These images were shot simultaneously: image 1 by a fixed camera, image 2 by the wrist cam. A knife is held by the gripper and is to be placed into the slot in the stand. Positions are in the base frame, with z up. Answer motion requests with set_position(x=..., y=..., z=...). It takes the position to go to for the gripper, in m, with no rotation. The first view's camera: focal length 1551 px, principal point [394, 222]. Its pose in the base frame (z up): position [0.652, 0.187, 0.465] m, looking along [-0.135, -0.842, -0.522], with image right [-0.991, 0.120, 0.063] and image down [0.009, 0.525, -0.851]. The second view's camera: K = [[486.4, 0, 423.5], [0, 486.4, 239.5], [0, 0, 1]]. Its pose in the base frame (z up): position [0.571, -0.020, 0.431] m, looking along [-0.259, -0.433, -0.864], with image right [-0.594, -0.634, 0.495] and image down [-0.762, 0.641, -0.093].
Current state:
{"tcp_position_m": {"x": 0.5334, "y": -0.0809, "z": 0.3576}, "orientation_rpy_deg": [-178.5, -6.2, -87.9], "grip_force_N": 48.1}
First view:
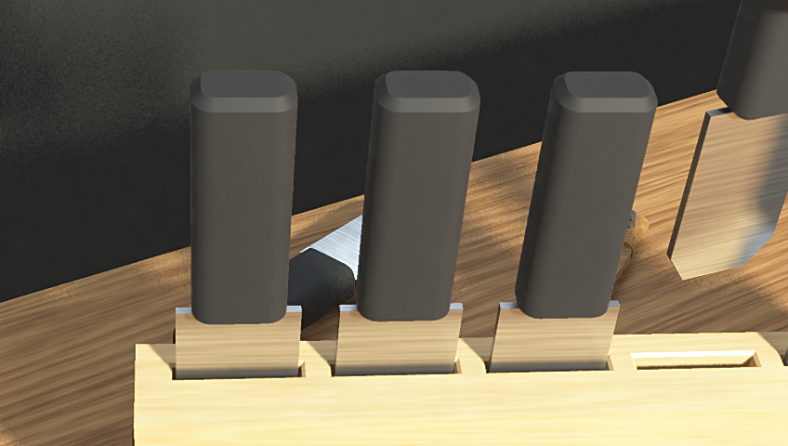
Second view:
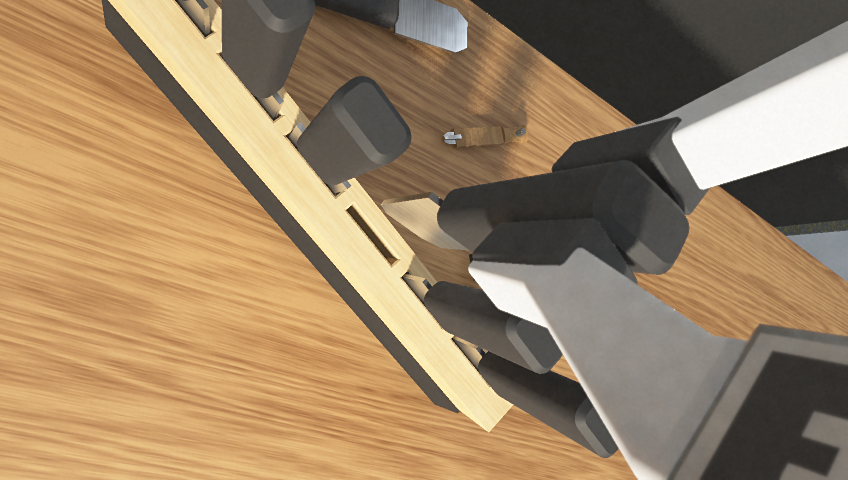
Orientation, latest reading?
[-178.5, -6.2, -87.9]

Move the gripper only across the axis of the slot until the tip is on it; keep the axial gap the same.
set_position(x=0.5340, y=-0.0745, z=0.3565)

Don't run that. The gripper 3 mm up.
set_position(x=0.5334, y=-0.0809, z=0.3606)
